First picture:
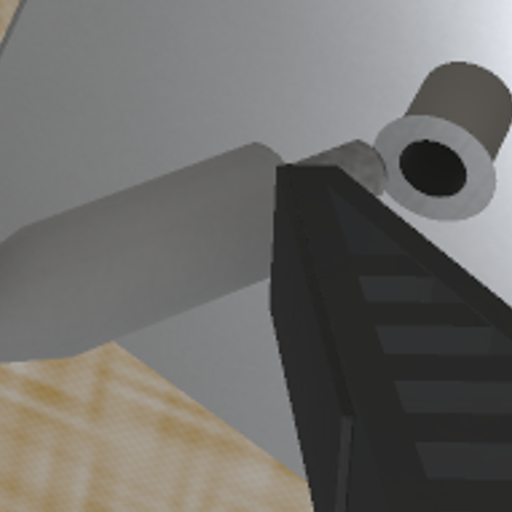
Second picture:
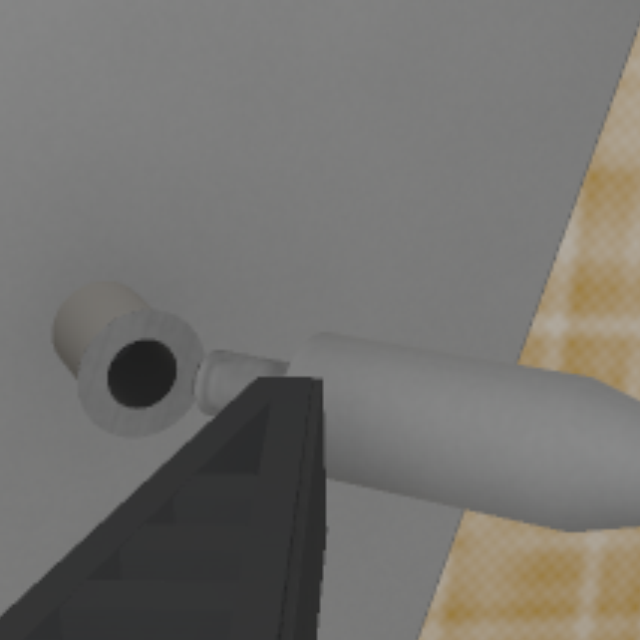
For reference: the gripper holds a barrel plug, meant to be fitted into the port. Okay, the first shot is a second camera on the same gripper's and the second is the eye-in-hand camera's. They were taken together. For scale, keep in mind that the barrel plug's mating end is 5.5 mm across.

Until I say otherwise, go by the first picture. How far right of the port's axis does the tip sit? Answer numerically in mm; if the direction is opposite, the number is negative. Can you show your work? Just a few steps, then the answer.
Tip at [373, 165], port at [432, 168]
Gap along the axis ≈ 2.7 mm
Pushed straight in, it lands at [382, 149]
Its miss has a component of 53.1 px left
Scale that way ≈ 11.39 px/mm
Offset = 53.1 / 11.39 = 4.7 mm
=> -4.7

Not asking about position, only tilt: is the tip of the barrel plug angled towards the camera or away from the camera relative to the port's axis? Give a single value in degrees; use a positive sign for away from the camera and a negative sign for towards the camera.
-13

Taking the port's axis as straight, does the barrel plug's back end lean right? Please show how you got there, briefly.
Tip at [373, 165]
30 mm back along its center line: [88, 275]
If it were straight, that would be at [253, 375]
The difference has a component of 200.0 px left
At about 12.66 px/mm, that's 200.0 / 12.66 = 15.8 mm
Its back end leans asin(15.8 / 30) = 32° that way, so its tip points right
=> no
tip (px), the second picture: [206, 380]
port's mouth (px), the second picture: [142, 374]
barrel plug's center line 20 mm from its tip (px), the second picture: [414, 421]
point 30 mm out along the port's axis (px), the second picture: [279, 523]
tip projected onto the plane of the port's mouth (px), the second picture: [195, 369]
